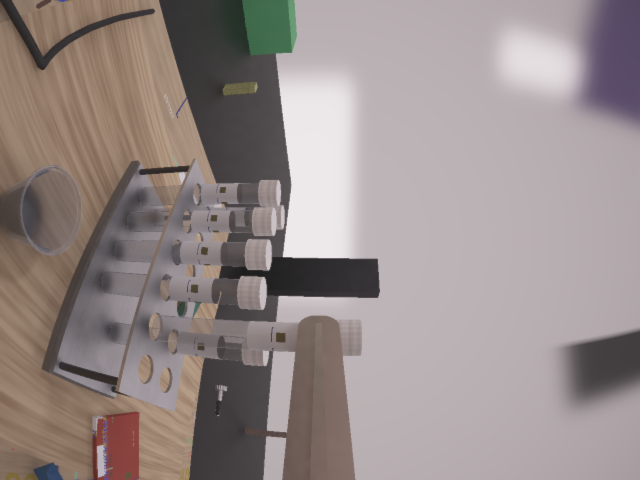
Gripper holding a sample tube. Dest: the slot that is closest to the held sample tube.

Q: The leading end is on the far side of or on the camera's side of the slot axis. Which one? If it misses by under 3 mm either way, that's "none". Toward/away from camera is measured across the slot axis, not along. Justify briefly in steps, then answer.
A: Leading end at [158, 327], slot at [156, 326]
Gap along the axis ≈ 4.1 mm
Pushed straight in, it lands at [152, 327]
Its miss has a component of 3.5 px towards the camera
Scale that way ≈ 0.82 px/mm
Offset = 3.5 / 0.82 = 4.3 mm
=> Camera's side

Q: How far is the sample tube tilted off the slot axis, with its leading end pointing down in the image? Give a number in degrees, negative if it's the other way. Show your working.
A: Leading end at [158, 327]
50 mm back along its center line: [236, 334]
If it were straight, that would be at [236, 336]
The difference has a component of 1.4 px up in the image
At about 1.79 px/mm, that's 1.4 / 1.79 = 0.8 mm
Its tail end leans asin(0.8 / 50) = 1° that way, so its leading end points down in the image
=> 1

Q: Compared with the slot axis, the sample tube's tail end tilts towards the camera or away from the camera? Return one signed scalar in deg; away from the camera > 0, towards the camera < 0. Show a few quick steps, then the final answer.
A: If it were straight, the sample tube would be seen about 60° from end-on
It's seen about 59° from end-on
Its tail end leans 60 - 59 = 1° towards the camera, so its leading end points away from the camera
=> -1

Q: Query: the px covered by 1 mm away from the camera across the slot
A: 0.8

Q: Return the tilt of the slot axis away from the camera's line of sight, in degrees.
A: 59

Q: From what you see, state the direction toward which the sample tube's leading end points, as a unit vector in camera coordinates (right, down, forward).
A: [-1.00, 0.00, 0.05]

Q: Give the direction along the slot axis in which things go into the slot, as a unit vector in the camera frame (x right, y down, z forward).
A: [-1.00, -0.02, 0.04]

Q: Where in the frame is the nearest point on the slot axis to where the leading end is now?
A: [161, 327]
